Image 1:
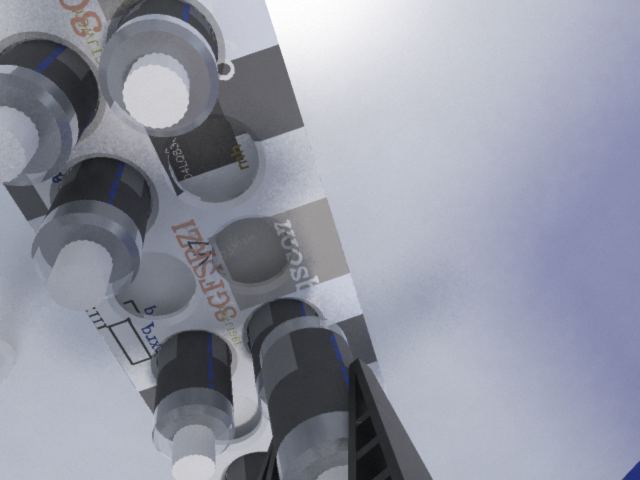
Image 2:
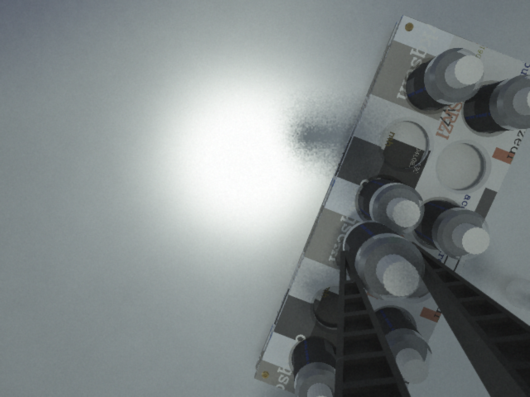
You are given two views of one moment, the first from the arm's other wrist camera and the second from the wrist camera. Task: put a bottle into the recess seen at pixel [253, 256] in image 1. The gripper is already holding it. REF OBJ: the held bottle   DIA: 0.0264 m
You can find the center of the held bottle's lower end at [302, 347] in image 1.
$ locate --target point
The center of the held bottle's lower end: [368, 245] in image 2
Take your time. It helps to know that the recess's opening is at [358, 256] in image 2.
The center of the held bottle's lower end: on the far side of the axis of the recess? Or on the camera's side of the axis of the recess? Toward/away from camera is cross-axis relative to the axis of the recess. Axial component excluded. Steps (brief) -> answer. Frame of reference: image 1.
Image 1: leading end at [302, 347], recess at [253, 256]
Image 2: leading end at [368, 245], recess at [358, 256]
Let g be the gap along the axis, d the offset away from image 1's camera, and s the offset to the right in image 1
s ≈ 9.7 mm
In image 1 it looks 29.4 mm out along the axis: 0.51 g + 0.86 d - 0.04 s = 29.4
In image 2 it looks 7.2 mm across the axis (right is positive): 0.92 d - 0.4 s = 7.2
Solving: g = 38.1 mm, d = 12.0 mm
So: far side
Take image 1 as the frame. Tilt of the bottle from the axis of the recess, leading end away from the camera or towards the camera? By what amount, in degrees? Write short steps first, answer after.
If it were straight, the bottle would be seen about 41° from end-on
It's seen about 41° from end-on
Its tail end leans 41 - 41 = 0°
So: 0 deg
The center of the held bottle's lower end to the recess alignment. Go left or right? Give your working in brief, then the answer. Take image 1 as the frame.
Leading end at [302, 347], recess at [253, 256]
Gap along the axis ≈ 38.0 mm
Pushed straight in, it lands at [286, 279]
Its miss has a component of 27.9 px right
Scale that way ≈ 2.86 px/mm
Offset = 27.9 / 2.86 = 9.8 mm
So: left
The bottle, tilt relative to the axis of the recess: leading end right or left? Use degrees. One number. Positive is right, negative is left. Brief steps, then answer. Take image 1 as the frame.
Leading end at [302, 347]
30 mm back along its center line: [323, 423]
If it were straight, that would be at [320, 422]
The difference has a component of 2.0 px right
At about 3.92 px/mm, that's 2.0 / 3.92 = 0.5 mm
Its tail end leans asin(0.5 / 30) = 1° that way, so its leading end points left
So: -1
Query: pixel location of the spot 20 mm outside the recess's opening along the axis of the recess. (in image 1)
[258, 288]
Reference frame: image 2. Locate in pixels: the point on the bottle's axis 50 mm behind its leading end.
[393, 271]
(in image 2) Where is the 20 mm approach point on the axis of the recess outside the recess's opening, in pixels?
[365, 265]
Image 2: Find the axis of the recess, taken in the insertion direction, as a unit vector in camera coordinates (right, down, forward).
[0.04, -0.11, 0.99]
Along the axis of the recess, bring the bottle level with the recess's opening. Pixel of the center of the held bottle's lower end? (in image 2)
[355, 231]
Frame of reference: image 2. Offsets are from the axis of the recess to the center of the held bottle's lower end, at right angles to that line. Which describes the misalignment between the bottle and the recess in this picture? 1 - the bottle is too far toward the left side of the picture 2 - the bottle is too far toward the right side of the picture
1
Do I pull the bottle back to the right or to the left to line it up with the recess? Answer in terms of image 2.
right
